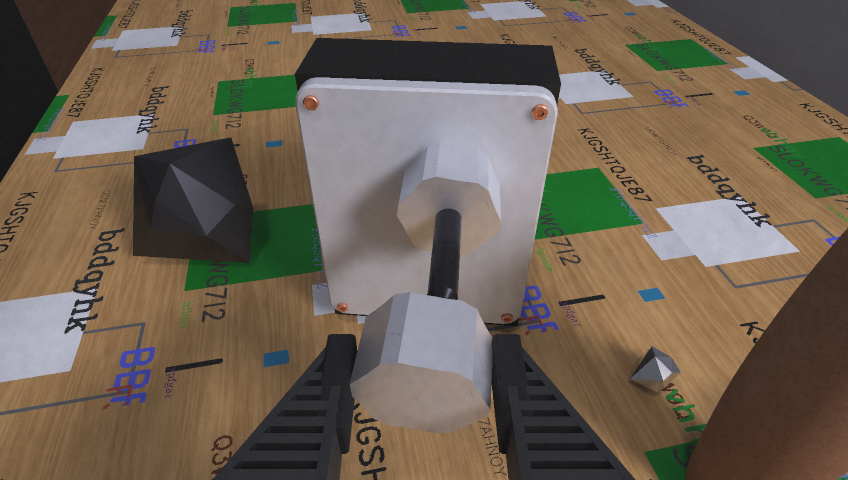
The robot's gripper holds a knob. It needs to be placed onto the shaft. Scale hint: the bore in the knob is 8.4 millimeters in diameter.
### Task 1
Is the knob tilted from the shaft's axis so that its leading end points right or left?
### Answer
right
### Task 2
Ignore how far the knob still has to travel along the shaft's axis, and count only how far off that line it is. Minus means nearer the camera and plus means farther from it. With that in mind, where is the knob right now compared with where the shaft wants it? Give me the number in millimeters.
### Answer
+1.1 mm
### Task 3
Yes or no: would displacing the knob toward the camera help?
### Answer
Yes
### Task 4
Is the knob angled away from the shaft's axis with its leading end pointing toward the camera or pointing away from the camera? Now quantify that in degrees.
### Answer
toward, 4.2 degrees
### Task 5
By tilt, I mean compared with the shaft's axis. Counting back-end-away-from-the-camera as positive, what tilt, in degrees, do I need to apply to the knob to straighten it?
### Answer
-4.2 degrees
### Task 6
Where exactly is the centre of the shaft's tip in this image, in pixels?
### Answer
(441, 302)
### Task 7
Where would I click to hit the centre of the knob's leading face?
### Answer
(428, 331)
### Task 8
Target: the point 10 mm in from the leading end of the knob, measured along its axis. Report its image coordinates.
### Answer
(423, 366)
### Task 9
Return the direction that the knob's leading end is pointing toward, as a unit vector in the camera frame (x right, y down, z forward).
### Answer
[0.12, -0.71, 0.69]
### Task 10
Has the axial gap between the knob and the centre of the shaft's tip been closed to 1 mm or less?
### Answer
no
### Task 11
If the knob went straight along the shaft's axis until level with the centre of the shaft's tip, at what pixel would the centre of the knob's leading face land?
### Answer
(431, 304)
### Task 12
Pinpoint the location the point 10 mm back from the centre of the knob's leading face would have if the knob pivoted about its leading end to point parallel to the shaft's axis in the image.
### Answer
(425, 364)
